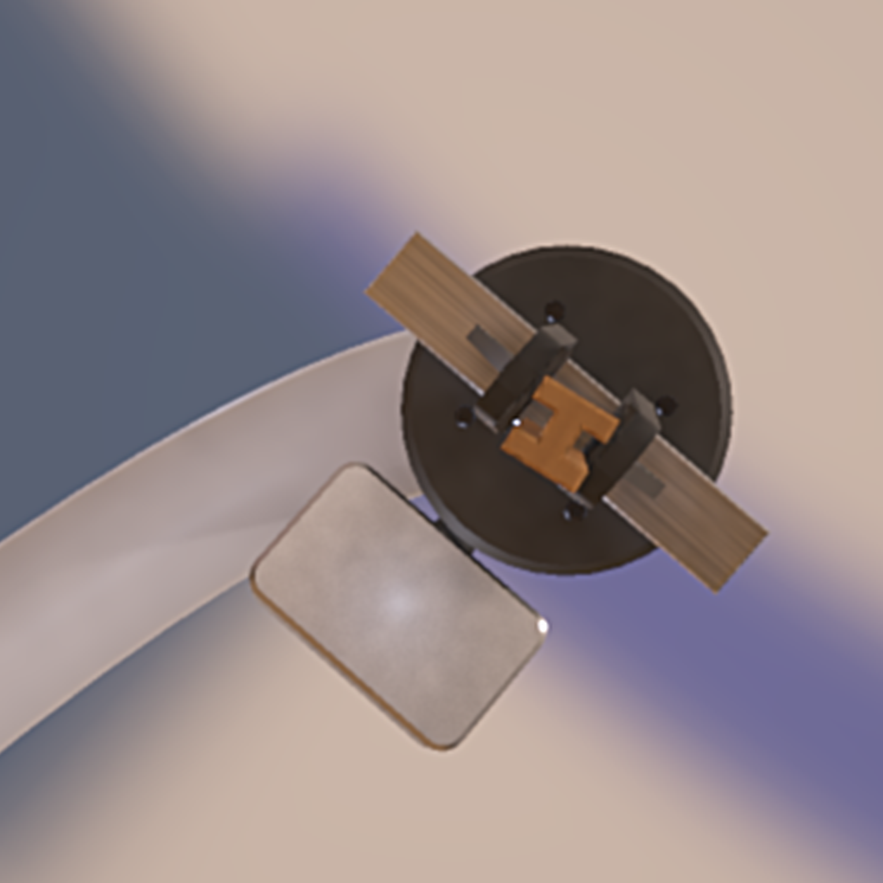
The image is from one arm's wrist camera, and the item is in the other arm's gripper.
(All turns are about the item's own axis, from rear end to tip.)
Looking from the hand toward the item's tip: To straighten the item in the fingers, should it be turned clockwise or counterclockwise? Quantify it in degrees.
9 deg counterclockwise
